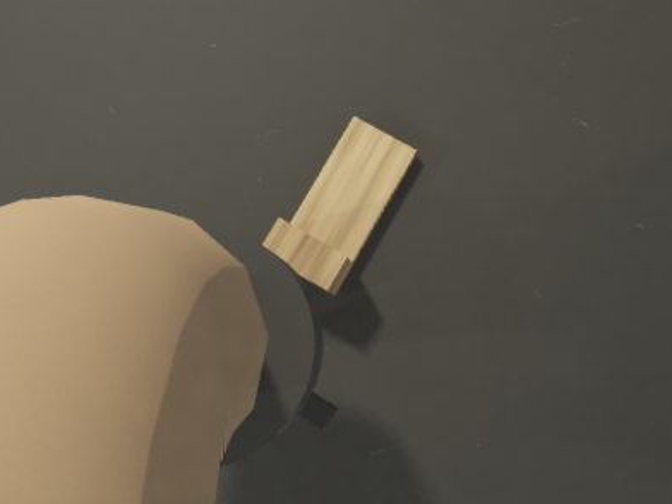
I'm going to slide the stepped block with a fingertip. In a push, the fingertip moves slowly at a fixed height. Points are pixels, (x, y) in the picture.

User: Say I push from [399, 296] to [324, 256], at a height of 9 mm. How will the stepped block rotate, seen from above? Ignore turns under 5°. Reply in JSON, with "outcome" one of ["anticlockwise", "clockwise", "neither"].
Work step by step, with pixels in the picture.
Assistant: In the picture, it goes mostly left.
The center of mass is at [329, 225].
The push's line passes below the center of mass.
Pushing left, below the center of mass, turns it clockwise.
Answer: {"outcome": "clockwise"}
